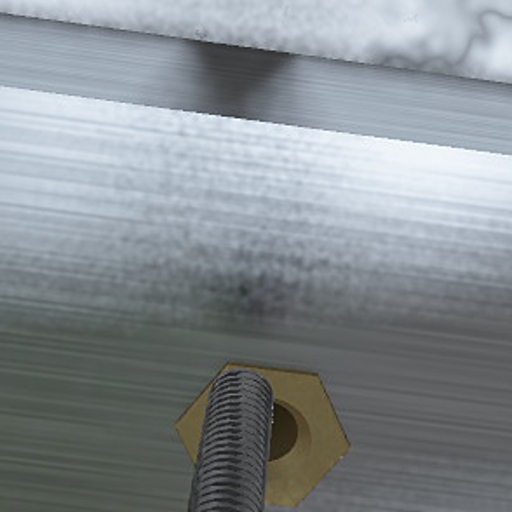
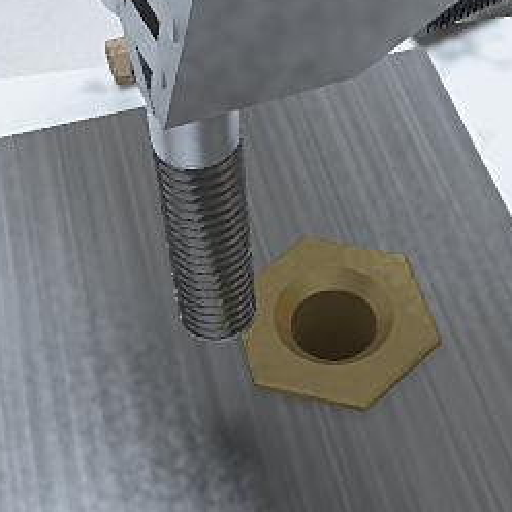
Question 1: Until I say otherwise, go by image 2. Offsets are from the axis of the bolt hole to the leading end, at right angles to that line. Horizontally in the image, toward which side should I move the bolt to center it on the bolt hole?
The right.
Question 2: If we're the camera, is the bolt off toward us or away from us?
toward us
